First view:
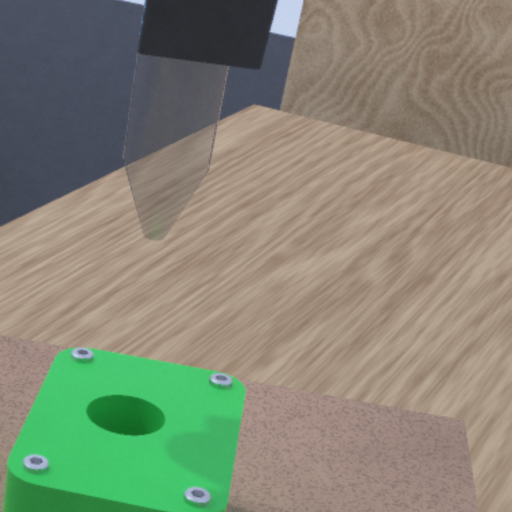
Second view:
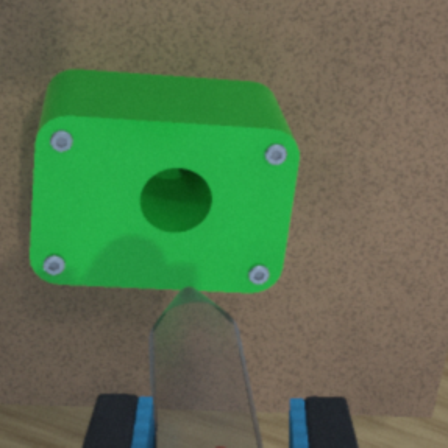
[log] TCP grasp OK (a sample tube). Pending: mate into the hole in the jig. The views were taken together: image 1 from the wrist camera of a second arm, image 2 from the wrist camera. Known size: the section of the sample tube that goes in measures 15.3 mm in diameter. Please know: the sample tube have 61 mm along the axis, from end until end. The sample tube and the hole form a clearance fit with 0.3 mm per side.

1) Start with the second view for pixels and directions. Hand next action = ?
It's lined up and straight, so slide it straight in.
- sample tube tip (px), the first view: (154, 236)
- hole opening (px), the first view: (125, 414)
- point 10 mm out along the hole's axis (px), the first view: (133, 370)
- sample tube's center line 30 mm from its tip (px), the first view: (181, 66)
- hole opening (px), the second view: (176, 200)
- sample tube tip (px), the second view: (188, 295)
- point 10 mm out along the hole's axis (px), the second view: (178, 222)
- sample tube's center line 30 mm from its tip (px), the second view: (202, 408)
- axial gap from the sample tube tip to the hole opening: 38 mm
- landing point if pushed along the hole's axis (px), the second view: (176, 199)
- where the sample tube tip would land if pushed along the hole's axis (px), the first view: (124, 414)
